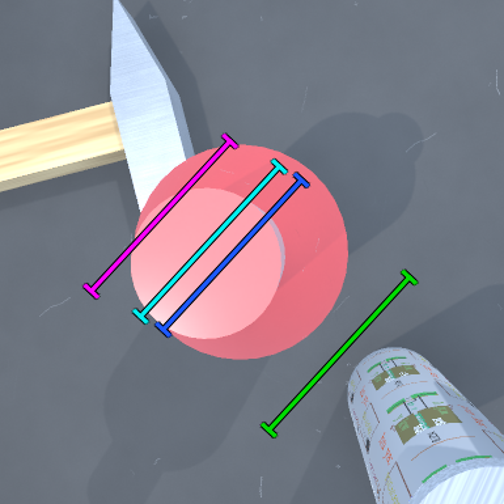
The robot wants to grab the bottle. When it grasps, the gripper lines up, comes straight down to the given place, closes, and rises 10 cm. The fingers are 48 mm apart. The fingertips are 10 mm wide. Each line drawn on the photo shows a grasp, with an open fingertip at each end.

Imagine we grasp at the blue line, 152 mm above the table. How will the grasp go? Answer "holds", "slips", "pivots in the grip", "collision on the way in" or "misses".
holds
